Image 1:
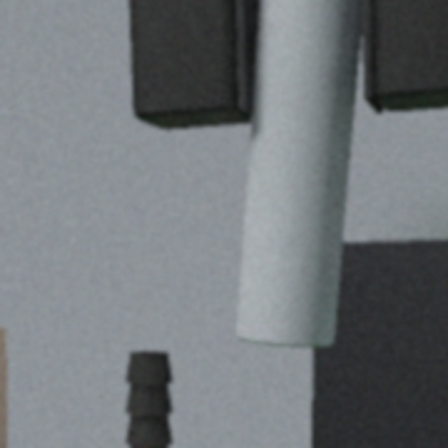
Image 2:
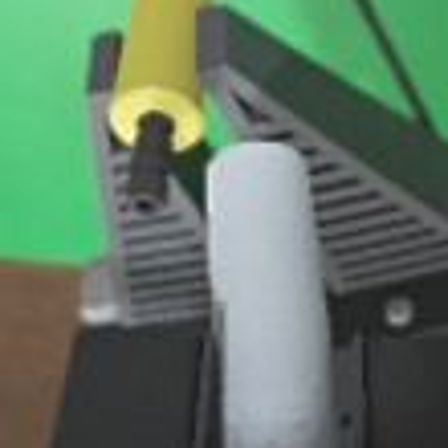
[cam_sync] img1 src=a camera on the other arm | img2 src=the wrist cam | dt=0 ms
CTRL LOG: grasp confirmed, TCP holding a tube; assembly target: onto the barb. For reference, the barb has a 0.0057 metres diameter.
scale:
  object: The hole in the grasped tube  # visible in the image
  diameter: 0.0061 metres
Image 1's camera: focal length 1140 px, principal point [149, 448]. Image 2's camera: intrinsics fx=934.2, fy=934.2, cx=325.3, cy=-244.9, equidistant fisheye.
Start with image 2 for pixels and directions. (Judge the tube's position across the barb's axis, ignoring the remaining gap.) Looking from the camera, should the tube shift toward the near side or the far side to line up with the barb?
Far side
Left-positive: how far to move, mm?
13.2 mm
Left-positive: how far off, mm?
-13.2 mm
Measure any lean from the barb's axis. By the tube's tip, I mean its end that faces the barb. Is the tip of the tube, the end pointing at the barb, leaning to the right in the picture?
No
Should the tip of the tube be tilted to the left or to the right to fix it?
The tip should be tilted to the right.
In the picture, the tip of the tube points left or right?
left
